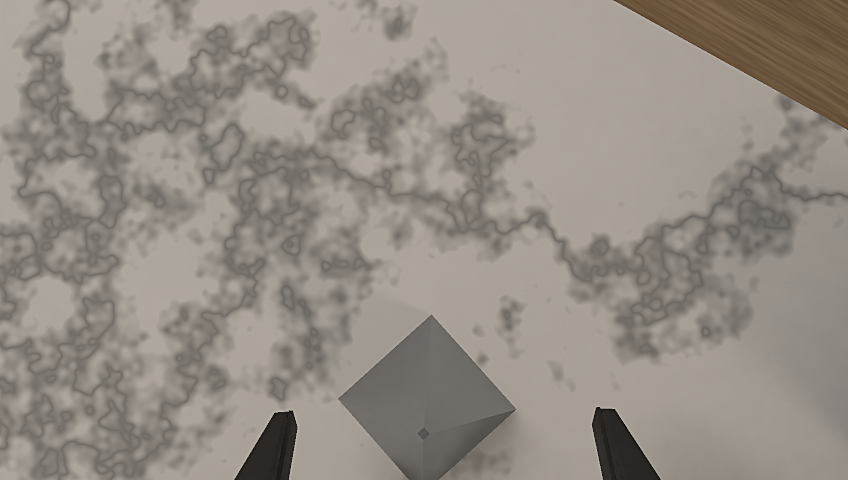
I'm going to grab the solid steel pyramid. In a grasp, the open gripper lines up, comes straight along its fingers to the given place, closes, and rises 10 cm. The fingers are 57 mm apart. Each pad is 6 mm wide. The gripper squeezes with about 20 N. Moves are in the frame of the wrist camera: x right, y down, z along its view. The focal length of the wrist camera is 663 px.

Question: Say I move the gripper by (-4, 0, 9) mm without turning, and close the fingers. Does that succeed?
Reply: No
